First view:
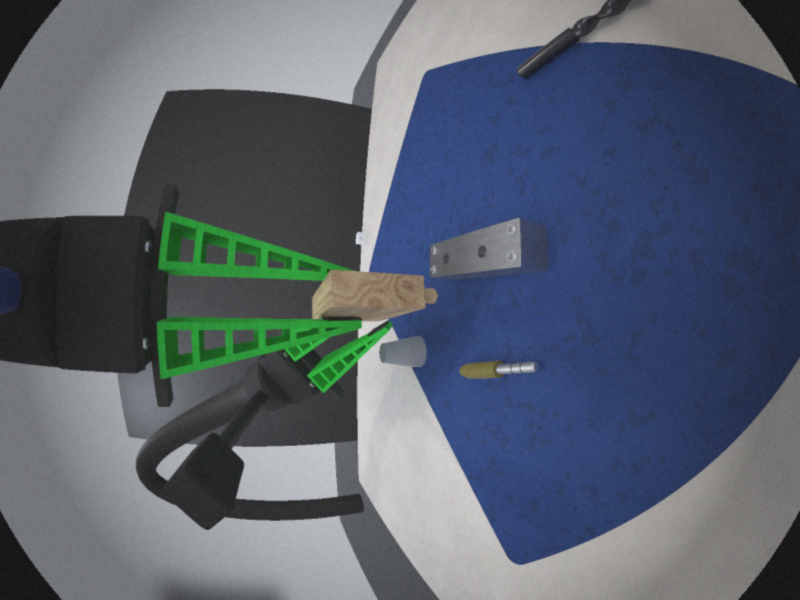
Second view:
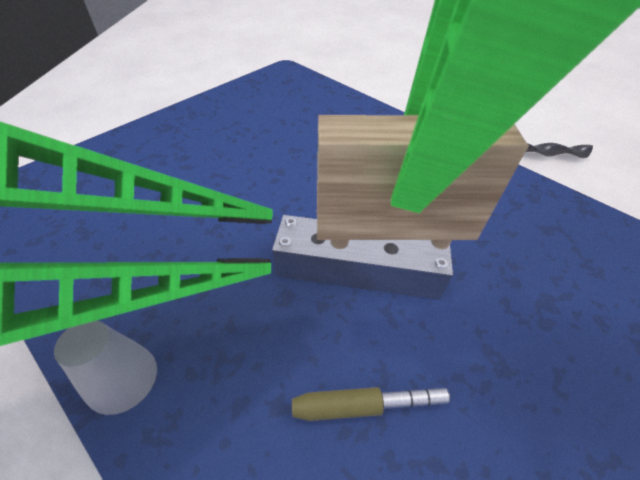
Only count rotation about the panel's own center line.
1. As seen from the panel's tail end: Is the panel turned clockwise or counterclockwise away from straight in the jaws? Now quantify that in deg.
Counterclockwise, 10 degrees
